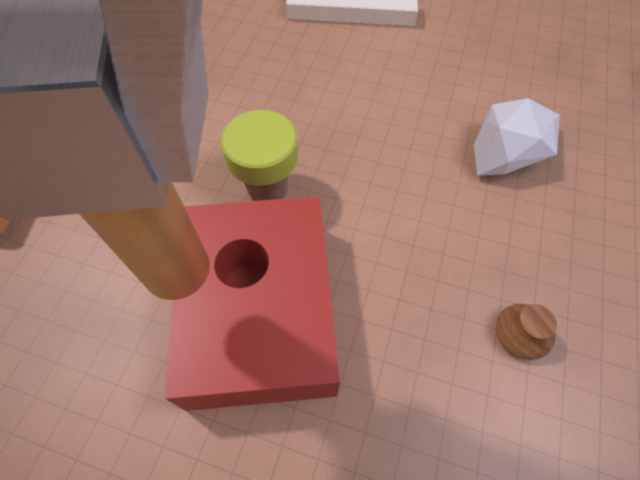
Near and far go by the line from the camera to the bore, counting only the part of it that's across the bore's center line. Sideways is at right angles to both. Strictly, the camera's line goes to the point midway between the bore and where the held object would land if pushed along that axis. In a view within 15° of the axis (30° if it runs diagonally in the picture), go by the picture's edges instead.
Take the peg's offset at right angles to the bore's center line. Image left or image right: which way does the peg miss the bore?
Image left
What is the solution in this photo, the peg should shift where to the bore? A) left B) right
B
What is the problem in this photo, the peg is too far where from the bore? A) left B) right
A
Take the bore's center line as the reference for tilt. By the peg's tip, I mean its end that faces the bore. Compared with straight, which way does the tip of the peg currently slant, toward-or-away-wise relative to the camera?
Away from the camera
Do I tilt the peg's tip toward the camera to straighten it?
Yes.
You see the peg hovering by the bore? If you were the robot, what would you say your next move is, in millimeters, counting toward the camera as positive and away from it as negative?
-10 mm
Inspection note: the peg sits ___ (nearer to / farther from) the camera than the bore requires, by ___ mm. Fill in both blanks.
Nearer to, 10 mm
